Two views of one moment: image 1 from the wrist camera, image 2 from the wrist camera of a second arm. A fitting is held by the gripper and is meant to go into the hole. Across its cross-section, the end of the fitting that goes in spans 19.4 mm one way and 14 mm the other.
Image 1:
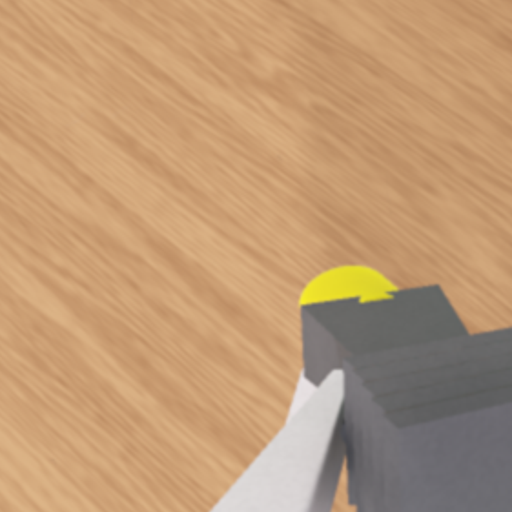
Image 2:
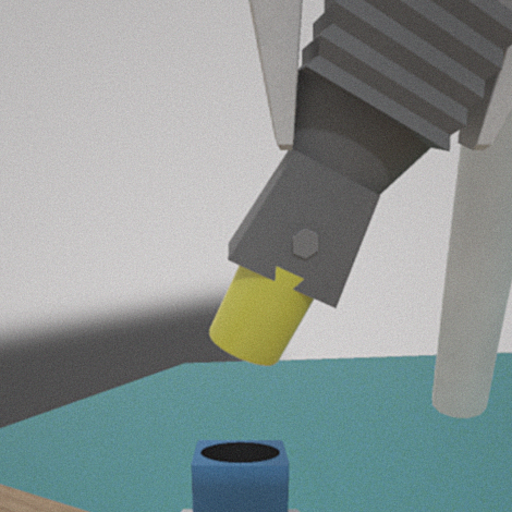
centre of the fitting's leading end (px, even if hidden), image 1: [345, 297]
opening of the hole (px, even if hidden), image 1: [357, 334]
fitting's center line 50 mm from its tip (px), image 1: [432, 394]
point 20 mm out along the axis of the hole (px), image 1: [343, 336]
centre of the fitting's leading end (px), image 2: [243, 347]
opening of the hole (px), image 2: [240, 451]
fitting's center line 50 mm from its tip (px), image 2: [350, 139]
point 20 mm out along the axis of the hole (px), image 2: [240, 372]
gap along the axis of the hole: 25 mm
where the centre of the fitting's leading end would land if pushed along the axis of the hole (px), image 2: [243, 440]
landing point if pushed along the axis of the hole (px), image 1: [361, 299]
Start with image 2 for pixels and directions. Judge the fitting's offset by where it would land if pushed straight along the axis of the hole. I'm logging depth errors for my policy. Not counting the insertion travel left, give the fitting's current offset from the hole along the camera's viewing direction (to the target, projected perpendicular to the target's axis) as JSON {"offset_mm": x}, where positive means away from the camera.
{"offset_mm": 8}
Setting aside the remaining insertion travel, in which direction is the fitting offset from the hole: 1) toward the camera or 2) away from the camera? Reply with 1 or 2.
2
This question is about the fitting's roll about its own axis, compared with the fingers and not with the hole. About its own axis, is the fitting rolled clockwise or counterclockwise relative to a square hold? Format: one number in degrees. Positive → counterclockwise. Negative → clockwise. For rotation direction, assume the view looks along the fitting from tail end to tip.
1
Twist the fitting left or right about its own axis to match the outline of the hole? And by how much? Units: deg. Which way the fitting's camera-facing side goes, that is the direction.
left, 5 degrees
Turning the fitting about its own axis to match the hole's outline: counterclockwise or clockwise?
clockwise
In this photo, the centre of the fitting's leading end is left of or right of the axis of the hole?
right
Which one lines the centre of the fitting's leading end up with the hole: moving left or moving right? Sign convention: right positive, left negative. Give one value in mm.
-1
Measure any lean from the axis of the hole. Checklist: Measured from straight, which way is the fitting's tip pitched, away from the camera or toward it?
The tip is pitched 20° away from the camera.
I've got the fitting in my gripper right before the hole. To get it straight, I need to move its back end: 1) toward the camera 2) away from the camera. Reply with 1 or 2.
2
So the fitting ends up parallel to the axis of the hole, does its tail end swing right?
no
